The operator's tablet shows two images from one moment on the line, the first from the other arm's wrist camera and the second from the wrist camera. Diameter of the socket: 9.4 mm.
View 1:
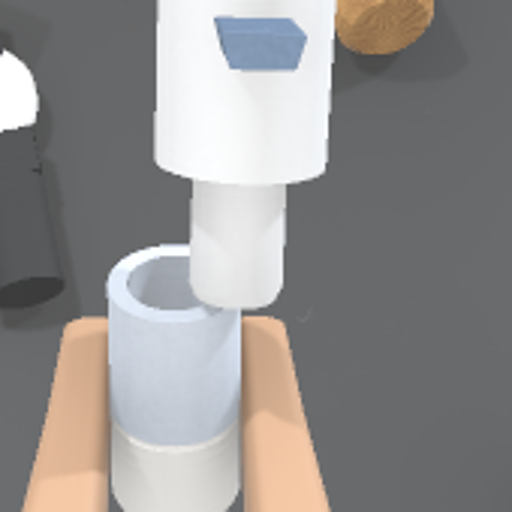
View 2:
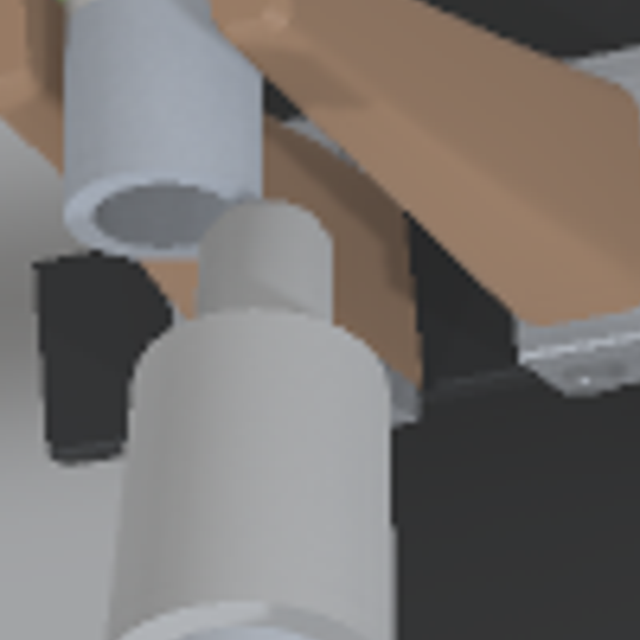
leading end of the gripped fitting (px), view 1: [235, 294]
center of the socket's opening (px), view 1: [174, 282]
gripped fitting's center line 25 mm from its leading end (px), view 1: [245, 32]
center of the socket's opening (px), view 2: [164, 216]
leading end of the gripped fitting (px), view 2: [267, 238]
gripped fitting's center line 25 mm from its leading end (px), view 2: [254, 552]
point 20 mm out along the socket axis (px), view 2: [165, 502]
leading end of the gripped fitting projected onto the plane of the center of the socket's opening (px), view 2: [267, 224]
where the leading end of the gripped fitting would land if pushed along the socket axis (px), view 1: [234, 304]
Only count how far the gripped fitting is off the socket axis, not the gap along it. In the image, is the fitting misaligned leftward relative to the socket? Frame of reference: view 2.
No
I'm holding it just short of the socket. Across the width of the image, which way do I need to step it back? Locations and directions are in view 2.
To the left.
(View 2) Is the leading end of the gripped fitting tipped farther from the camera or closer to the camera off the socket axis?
farther
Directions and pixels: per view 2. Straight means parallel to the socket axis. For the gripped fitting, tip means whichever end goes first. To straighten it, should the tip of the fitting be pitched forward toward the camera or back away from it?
The tip should be pitched forward toward the camera.
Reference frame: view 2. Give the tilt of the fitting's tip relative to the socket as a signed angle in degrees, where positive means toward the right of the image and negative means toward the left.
+3°
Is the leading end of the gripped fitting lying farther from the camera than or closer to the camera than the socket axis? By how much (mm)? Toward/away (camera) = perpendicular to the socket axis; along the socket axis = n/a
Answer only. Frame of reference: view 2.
farther, 1.3 mm
